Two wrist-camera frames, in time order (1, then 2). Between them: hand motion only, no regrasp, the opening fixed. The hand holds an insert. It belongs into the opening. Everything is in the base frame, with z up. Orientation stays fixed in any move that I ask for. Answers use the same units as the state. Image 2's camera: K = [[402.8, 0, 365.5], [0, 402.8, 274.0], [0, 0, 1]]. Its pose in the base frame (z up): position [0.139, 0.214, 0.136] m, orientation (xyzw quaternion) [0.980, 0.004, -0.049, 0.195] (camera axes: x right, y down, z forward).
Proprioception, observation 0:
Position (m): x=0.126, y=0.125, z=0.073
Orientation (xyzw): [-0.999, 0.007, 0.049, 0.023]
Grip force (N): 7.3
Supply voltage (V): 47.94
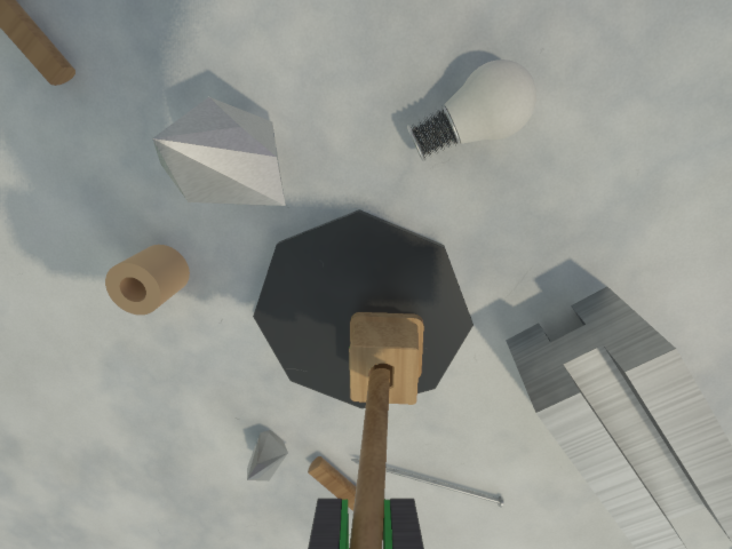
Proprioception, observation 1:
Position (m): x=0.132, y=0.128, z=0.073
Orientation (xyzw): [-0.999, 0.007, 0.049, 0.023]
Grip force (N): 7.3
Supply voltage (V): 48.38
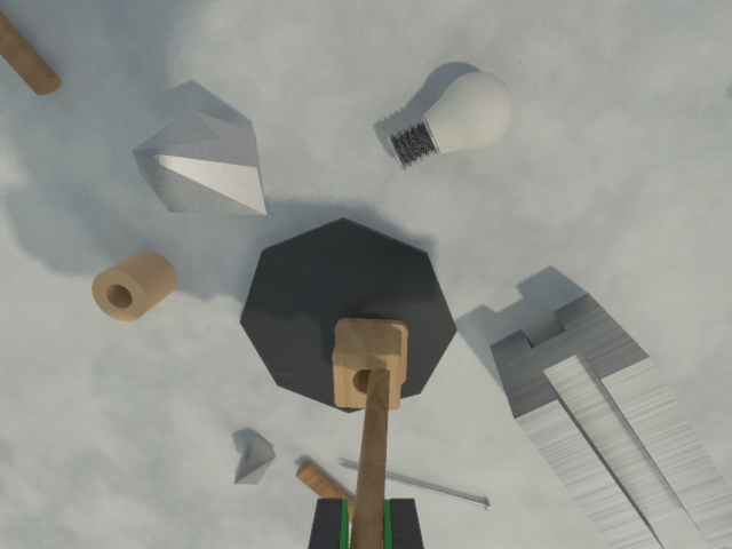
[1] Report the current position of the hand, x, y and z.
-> x=0.132, y=0.128, z=0.073
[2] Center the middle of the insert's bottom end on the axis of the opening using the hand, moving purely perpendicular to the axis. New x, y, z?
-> x=0.127, y=0.124, z=0.073
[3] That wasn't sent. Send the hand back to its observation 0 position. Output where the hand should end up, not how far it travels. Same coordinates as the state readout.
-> x=0.126, y=0.125, z=0.073
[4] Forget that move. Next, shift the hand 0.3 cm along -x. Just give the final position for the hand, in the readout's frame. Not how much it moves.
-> x=0.129, y=0.128, z=0.073
